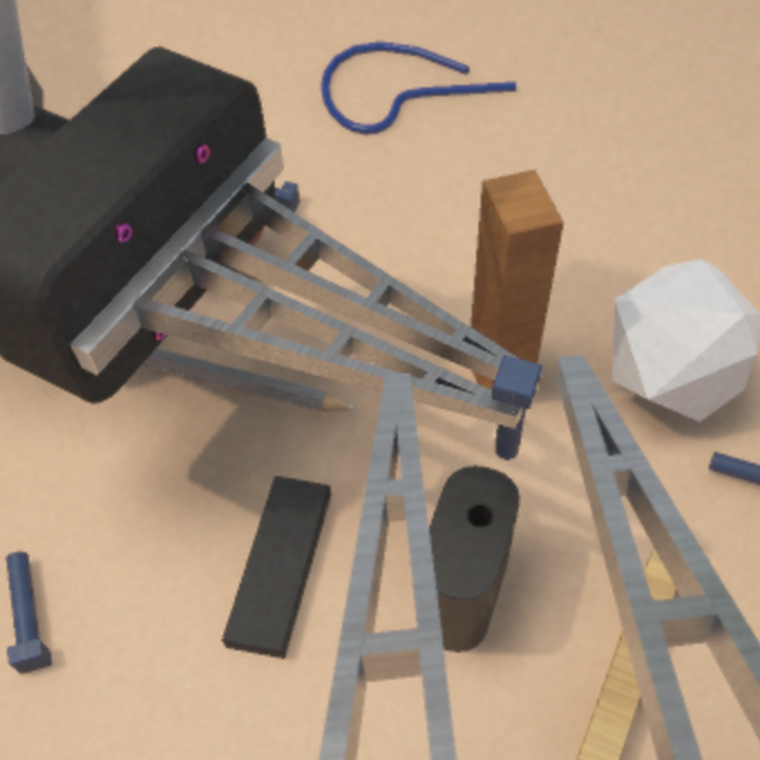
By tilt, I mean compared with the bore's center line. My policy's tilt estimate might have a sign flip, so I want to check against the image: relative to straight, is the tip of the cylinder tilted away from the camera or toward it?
The tip is tilted away from the camera.
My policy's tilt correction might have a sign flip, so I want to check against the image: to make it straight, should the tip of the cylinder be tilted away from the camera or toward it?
The tip should be tilted toward the camera.
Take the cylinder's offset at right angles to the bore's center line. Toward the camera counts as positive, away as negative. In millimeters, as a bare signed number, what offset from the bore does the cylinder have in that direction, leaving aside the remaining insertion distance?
-11
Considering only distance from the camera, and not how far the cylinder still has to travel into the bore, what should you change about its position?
Move it closer to the camera
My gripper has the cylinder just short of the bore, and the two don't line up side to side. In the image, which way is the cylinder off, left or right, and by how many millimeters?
Right, 5 mm
